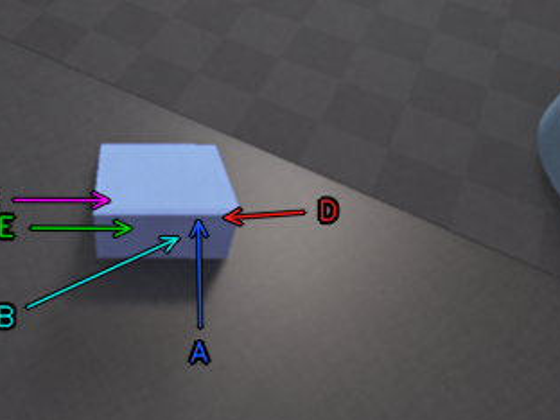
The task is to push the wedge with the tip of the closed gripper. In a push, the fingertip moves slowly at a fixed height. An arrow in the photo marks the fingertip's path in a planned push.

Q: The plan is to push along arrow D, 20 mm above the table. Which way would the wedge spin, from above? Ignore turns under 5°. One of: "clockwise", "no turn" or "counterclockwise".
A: clockwise
